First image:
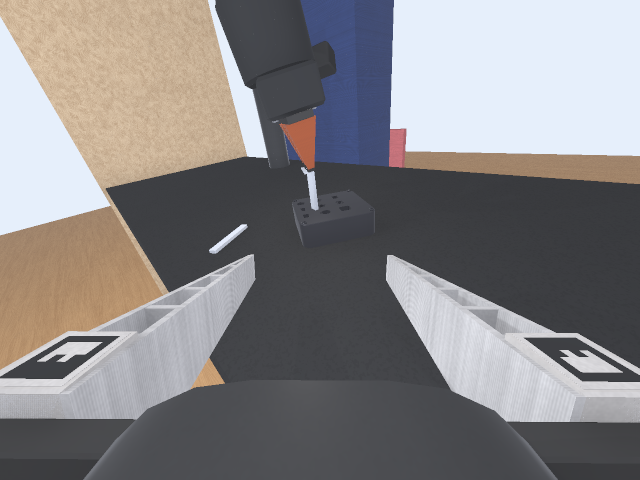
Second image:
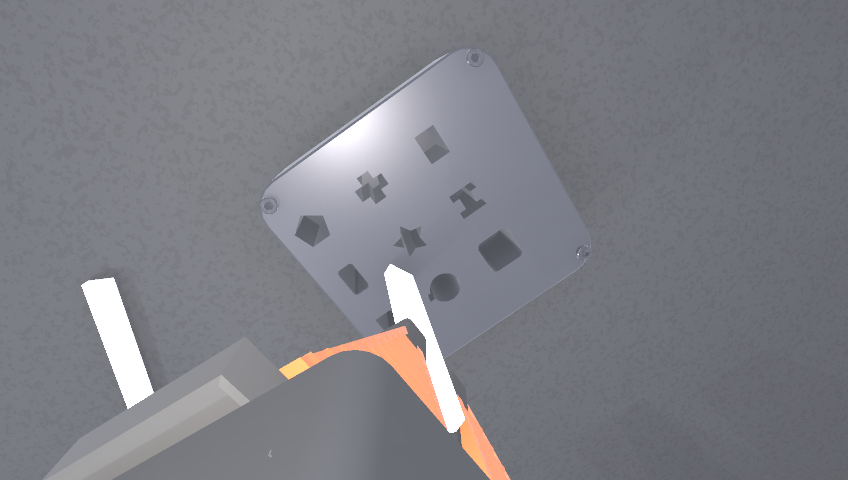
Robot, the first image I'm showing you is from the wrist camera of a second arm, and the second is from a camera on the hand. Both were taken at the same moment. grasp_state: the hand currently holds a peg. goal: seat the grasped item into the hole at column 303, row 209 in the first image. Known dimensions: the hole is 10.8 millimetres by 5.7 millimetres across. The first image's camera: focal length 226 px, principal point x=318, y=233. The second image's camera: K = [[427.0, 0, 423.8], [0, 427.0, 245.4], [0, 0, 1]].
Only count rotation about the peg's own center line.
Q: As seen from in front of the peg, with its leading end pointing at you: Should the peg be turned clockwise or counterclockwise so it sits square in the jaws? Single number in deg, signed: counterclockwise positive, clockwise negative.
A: 24
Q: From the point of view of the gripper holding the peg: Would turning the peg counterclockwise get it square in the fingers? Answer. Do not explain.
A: no
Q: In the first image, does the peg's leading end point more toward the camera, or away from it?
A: away
